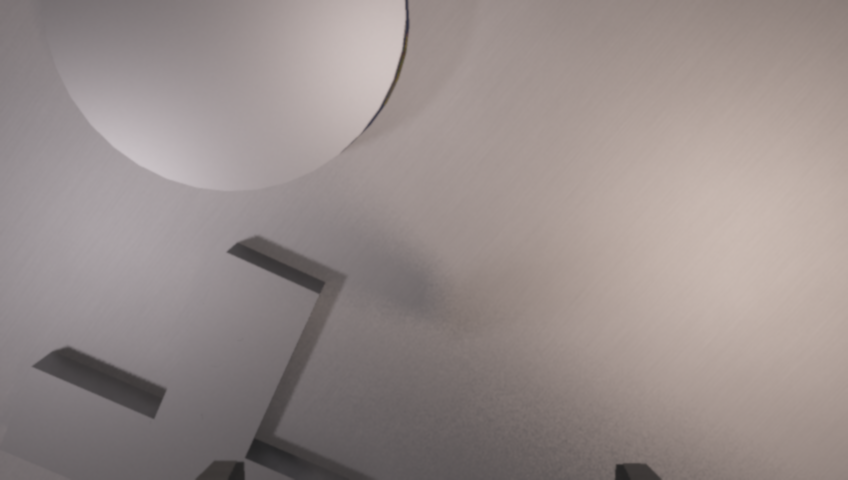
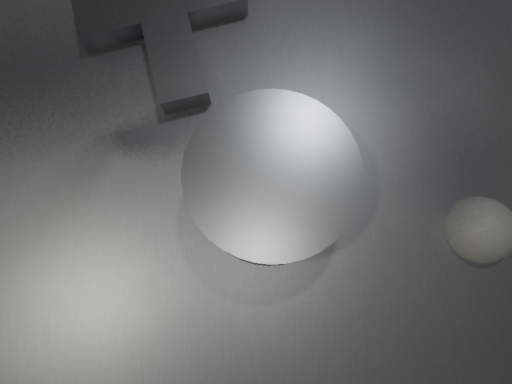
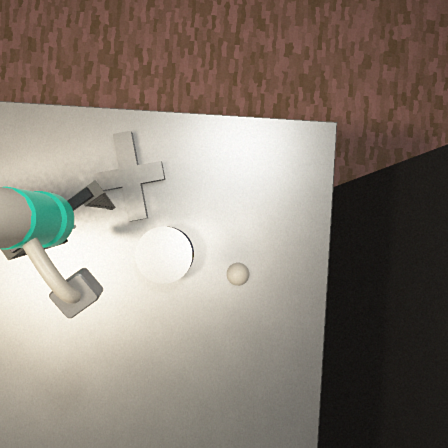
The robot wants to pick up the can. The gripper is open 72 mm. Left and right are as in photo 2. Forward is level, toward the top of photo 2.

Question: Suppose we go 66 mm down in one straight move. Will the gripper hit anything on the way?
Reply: No.
